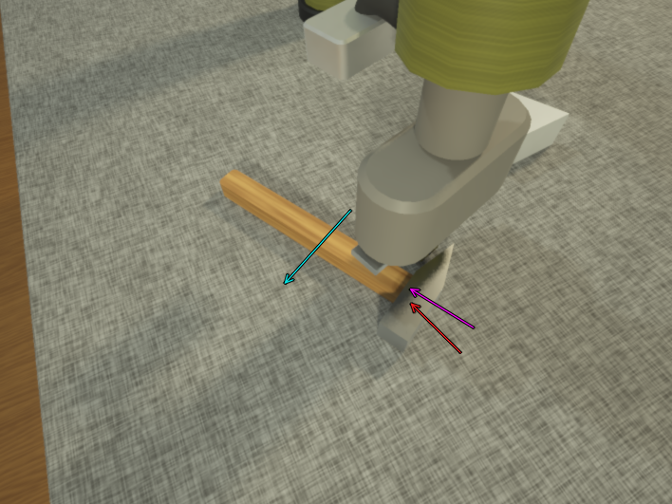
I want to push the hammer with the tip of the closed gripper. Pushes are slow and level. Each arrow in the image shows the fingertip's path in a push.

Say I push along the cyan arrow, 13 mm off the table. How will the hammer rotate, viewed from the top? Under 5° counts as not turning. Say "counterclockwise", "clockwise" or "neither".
counterclockwise
